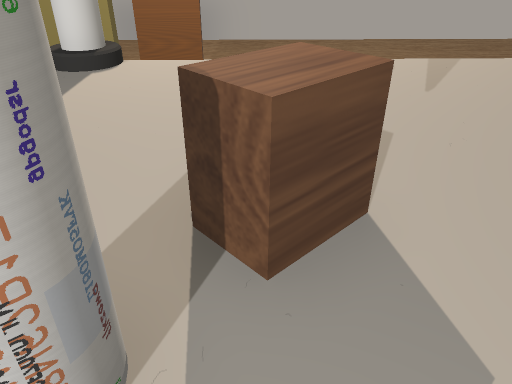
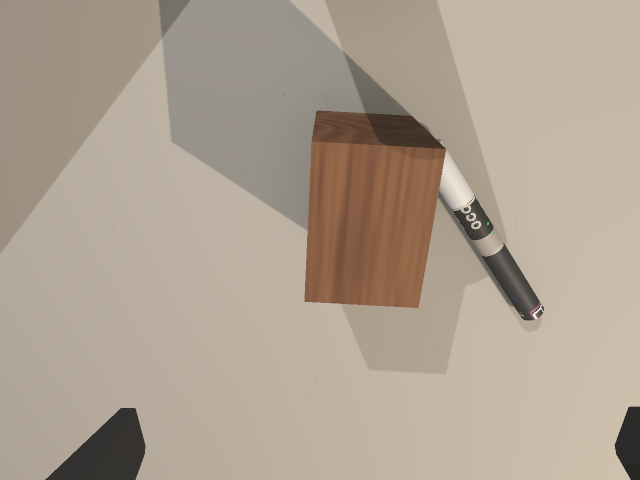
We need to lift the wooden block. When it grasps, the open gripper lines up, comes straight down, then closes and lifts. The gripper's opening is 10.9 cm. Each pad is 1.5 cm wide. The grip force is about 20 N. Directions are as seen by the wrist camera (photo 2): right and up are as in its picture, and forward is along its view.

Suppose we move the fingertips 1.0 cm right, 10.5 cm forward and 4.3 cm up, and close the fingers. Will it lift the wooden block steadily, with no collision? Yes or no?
Yes

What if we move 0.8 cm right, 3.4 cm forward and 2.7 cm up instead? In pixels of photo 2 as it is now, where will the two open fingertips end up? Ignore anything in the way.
(211, 292) and (570, 289)

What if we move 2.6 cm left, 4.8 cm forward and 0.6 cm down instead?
(121, 385) and (445, 384)

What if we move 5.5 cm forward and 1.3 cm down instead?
(203, 398) and (513, 397)
